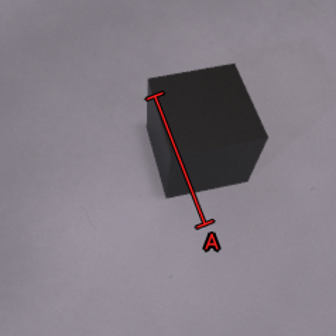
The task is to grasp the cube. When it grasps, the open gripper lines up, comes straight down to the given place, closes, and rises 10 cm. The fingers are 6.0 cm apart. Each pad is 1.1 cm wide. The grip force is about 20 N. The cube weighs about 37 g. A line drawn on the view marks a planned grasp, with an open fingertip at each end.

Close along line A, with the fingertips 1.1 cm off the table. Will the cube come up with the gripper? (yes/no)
yes
